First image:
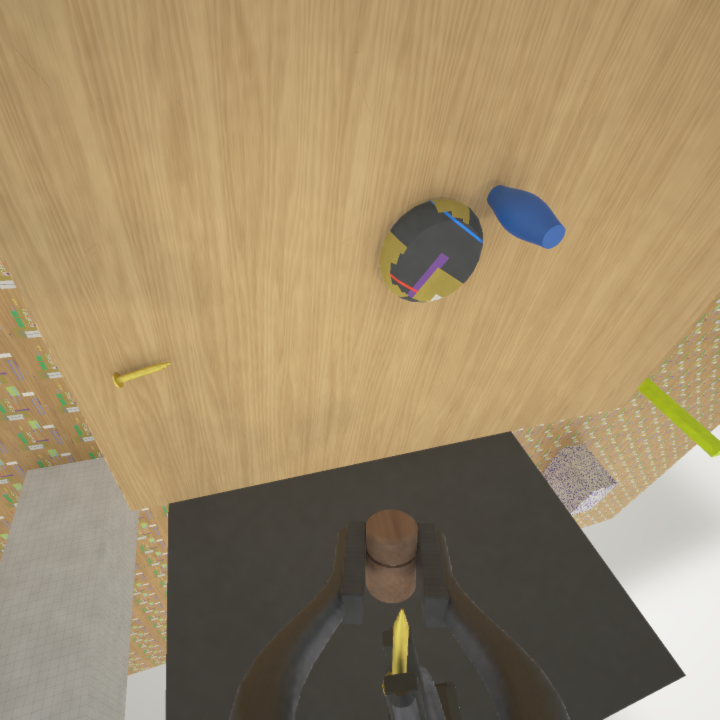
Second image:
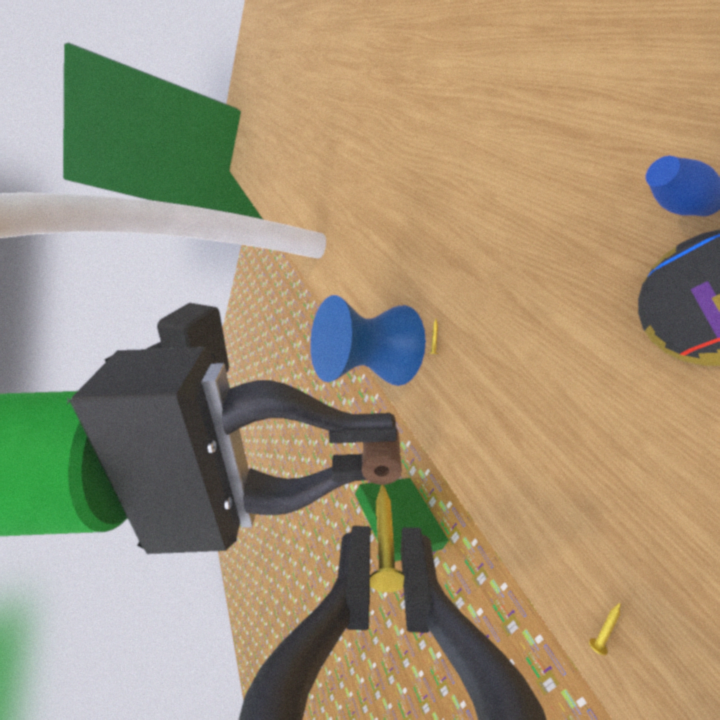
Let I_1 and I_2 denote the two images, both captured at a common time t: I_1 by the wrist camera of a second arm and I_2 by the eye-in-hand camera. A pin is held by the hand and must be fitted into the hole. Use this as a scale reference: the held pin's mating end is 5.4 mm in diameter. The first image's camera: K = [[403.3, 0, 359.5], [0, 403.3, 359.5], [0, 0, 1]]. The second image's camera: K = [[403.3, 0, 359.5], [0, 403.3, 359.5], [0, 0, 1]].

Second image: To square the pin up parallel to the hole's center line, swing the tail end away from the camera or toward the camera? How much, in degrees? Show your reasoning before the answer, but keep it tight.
If it were straight, the pin would be seen about 48° from end-on
It's seen about 49° from end-on
Its tail end leans 49 - 48 = 1° away from the camera, so its leading end points toward the camera
Answer: toward, 1°

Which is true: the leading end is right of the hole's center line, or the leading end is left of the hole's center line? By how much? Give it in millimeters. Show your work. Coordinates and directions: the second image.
Leading end at x=382, y=485, hole at x=381, y=471
Gap along the axis ≈ 11.3 mm
Pushed straight in, it lands at x=381, y=464
Its miss has a component of 0.2 px right
Scale that way ≈ 2.37 px/mm
Offset = 0.2 / 2.37 = 0.1 mm
Answer: right, 0.1 mm

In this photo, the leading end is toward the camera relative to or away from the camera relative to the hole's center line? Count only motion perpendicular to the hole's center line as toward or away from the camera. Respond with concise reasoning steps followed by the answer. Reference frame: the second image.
The second image: leading end at x=382, y=485, hole at x=381, y=471
The first image: leading end at x=402, y=609, hole at x=390, y=583
Let g be the gap along the axis, d the offset away from the second image's camera, and s the offset to the right in the second image
s ≈ 0.1 mm
In the second image it looks 5.3 mm out along the axis: 0.72 g + 0.69 d = 5.3
In the first image it looks 4.2 mm across the axis (right is positive): -1.0 d - 0.02 s = 4.2
Solving: g = 11.4 mm, d = -4.2 mm
Answer: toward
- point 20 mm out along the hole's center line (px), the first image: x=389, y=628
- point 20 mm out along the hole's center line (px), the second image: x=382, y=510
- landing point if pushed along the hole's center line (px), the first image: x=402, y=583

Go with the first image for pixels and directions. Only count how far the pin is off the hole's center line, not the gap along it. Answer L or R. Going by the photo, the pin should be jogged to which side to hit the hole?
L

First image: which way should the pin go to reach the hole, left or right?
left
